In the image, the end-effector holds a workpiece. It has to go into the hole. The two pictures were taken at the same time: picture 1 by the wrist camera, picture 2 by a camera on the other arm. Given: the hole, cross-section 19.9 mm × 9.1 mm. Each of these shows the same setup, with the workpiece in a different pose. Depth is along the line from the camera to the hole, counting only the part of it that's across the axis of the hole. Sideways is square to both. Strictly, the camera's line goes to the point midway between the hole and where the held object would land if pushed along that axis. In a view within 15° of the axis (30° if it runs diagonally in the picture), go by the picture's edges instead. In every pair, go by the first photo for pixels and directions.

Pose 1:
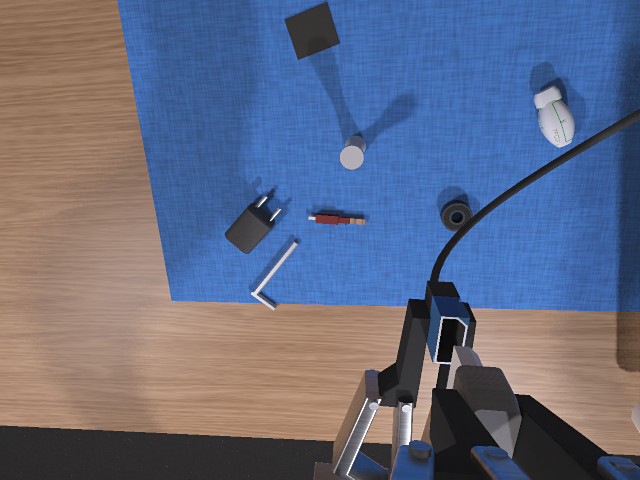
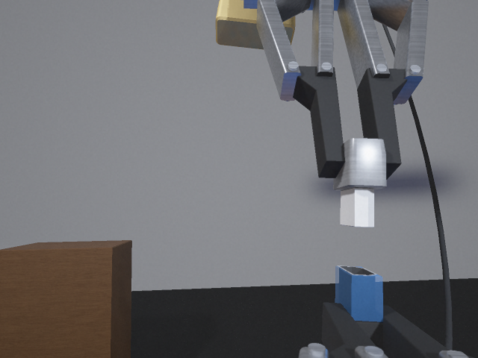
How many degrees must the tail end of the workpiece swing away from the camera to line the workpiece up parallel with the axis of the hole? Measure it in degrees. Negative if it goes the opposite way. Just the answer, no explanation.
0
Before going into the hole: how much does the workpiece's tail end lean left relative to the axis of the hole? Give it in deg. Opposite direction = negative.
0
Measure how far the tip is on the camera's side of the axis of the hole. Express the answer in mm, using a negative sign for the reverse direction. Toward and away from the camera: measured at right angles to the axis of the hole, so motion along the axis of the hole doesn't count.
0.0
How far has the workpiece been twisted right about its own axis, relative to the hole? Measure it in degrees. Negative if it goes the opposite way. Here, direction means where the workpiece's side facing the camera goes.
0
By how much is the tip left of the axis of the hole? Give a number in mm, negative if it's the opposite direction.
0.0
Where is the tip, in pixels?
(461, 369)
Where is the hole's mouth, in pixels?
(451, 341)
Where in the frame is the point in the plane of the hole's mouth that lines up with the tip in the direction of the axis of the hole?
(451, 341)

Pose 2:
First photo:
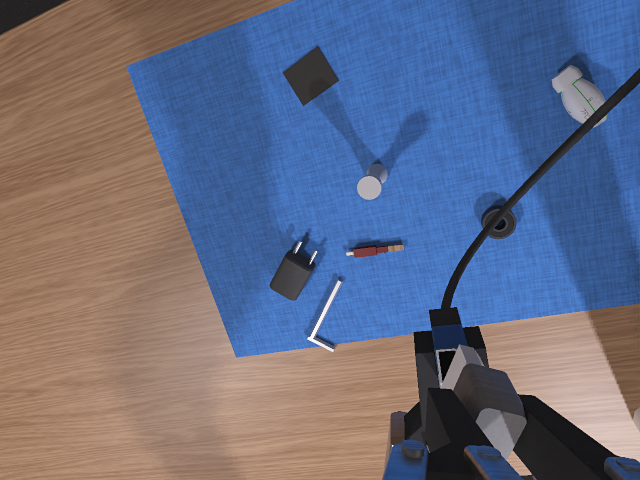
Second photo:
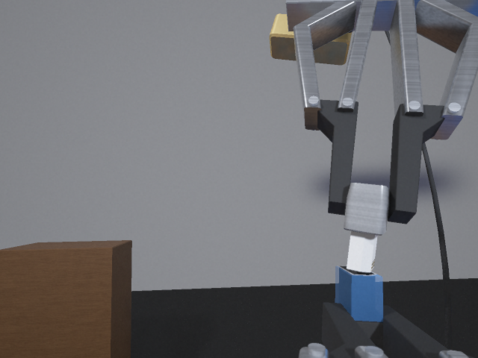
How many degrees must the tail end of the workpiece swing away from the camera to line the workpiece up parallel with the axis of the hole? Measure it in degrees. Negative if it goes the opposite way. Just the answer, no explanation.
-4
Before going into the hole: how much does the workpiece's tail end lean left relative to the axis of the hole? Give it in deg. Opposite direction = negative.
-5
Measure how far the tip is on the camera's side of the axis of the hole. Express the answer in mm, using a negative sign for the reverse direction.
2.4
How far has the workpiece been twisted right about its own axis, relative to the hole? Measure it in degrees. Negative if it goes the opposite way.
26
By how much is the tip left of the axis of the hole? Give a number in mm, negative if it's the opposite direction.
-2.6
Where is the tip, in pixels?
(461, 369)
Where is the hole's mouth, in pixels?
(454, 374)
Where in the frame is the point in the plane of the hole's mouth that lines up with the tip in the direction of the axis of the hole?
(460, 368)

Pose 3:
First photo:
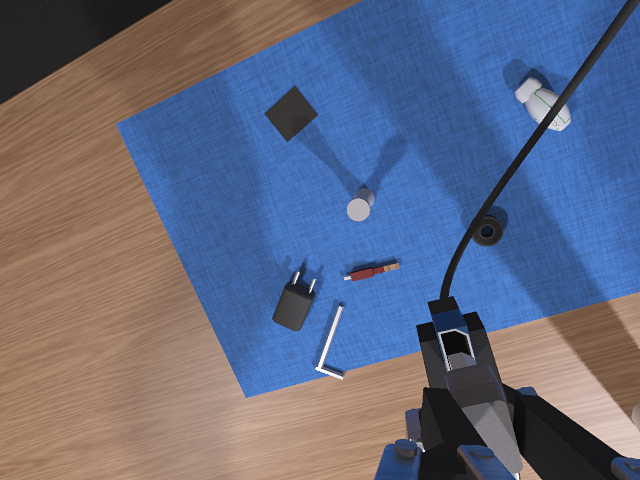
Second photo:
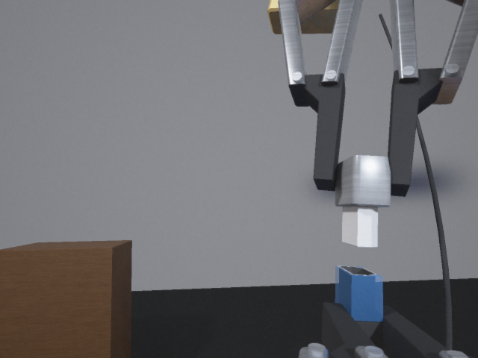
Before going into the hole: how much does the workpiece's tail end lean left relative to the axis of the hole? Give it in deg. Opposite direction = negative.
-1
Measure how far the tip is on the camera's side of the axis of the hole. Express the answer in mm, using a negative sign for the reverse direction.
-3.1
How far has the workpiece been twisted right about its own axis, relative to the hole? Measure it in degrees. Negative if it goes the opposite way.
-1
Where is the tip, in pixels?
(466, 376)
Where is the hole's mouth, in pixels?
(458, 354)
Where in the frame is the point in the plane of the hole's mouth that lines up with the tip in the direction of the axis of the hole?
(460, 362)

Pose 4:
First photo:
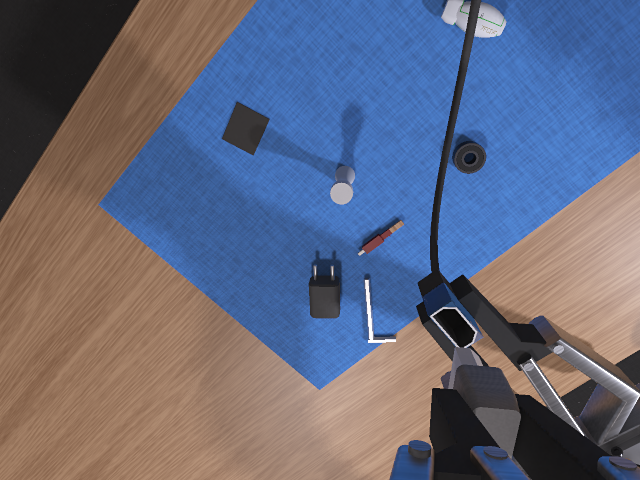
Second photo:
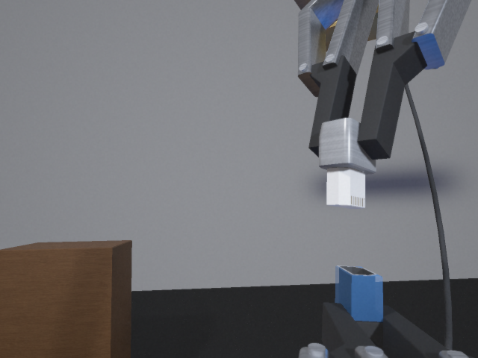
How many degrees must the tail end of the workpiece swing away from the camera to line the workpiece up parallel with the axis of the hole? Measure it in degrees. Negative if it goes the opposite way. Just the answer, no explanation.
2
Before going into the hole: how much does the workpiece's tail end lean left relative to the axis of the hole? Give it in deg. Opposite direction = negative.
0
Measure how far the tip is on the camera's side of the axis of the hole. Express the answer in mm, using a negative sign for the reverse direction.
-1.2
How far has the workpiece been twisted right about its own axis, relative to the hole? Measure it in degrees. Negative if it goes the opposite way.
43
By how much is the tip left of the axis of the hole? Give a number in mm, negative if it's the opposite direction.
3.7
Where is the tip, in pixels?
(463, 371)
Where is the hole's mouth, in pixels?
(456, 326)
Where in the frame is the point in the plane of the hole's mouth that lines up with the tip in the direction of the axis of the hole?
(448, 332)

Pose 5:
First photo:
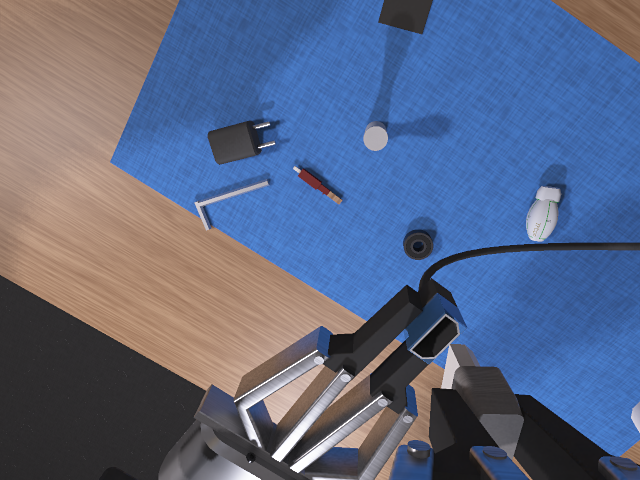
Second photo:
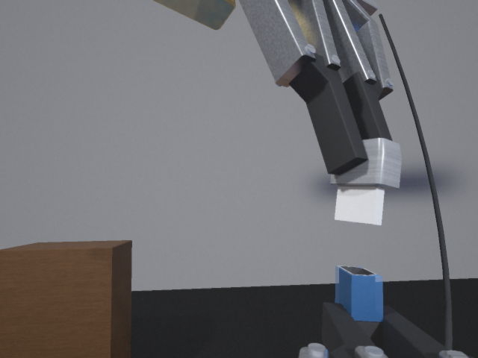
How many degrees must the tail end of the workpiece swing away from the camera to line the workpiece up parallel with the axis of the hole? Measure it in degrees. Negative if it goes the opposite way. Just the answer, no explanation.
-4
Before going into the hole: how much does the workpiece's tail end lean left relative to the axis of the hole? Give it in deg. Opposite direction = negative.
-3
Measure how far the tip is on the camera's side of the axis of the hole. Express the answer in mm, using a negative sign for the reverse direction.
0.1
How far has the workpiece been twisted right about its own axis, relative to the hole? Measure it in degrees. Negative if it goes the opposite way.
-34
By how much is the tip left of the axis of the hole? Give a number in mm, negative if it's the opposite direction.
-3.6
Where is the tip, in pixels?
(457, 366)
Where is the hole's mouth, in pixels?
(437, 339)
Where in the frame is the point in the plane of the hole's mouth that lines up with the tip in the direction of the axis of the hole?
(446, 336)
